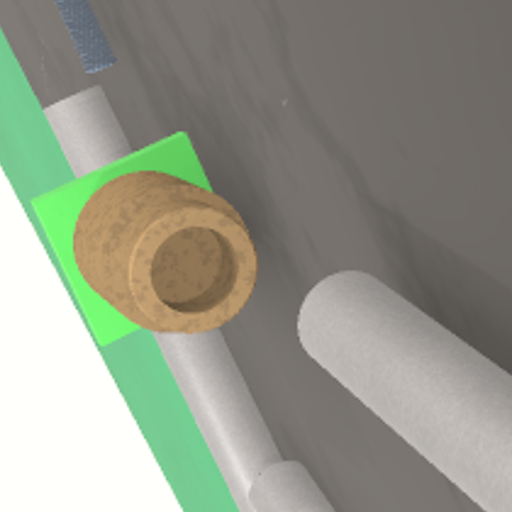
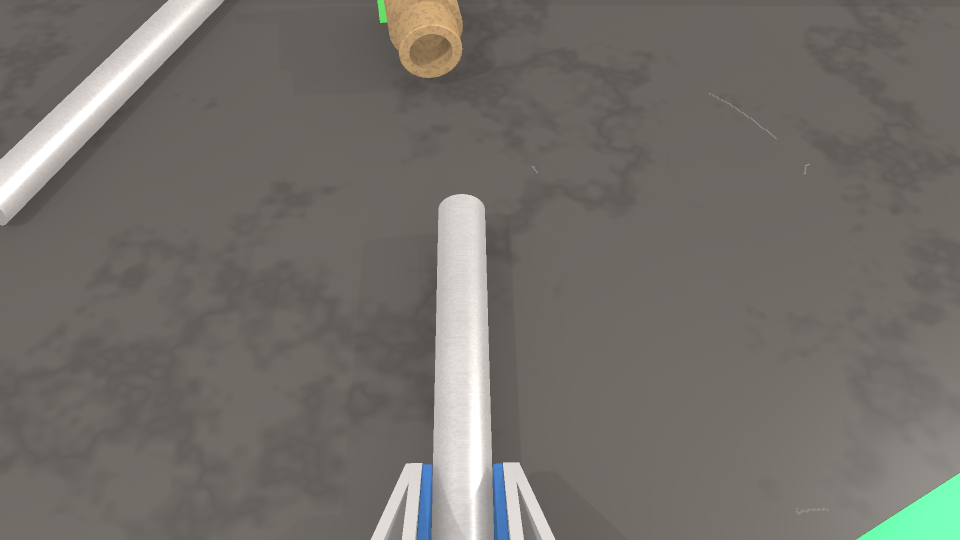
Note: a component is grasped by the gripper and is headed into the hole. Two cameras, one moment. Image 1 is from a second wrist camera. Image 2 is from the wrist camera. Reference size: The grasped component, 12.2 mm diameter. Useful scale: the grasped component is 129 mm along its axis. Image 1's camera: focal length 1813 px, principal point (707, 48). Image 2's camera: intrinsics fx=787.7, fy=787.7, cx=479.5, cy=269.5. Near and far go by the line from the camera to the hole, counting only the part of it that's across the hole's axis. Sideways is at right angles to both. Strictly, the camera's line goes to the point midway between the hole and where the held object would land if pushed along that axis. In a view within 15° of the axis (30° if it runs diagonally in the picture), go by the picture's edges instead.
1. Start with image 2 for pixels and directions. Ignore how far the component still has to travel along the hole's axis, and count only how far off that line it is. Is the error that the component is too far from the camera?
Yes
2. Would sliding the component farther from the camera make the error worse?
Yes
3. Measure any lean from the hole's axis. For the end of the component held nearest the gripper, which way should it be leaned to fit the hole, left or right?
right
